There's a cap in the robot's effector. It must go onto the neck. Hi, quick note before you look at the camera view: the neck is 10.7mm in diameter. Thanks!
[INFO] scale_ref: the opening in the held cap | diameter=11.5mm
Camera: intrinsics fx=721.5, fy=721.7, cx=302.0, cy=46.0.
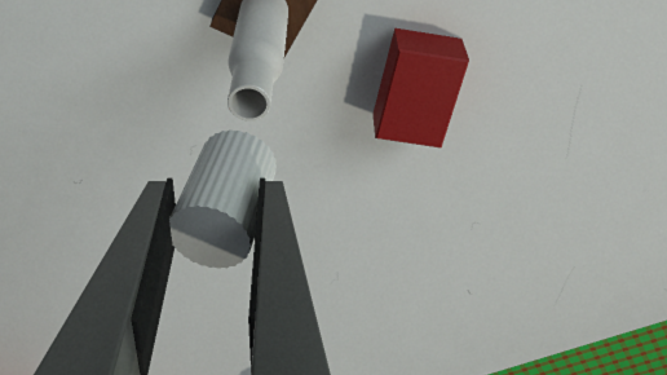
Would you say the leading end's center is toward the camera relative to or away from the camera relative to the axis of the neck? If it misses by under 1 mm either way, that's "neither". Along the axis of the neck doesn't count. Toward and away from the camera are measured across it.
away
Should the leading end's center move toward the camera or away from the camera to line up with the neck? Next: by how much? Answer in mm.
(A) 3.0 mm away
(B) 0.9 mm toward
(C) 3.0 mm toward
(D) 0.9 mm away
C
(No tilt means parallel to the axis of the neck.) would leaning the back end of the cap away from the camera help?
no
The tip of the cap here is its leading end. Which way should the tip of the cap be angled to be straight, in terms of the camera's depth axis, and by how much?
Away from the camera, 5°
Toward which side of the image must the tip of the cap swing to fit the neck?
Left
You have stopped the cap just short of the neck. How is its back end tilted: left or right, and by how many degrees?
Left, 8°
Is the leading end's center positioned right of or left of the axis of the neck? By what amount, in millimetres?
0.1 mm left
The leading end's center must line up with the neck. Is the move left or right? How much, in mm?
0.1 mm right
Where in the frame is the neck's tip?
(248, 103)
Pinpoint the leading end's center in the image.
(239, 160)
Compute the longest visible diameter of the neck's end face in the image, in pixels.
43
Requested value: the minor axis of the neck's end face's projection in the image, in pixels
36
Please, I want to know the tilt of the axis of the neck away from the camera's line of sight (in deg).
34
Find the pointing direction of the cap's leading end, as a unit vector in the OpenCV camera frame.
[0.19, -0.53, 0.83]
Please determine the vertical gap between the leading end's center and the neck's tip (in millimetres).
18.6
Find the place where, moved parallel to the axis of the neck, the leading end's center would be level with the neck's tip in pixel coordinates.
(247, 113)
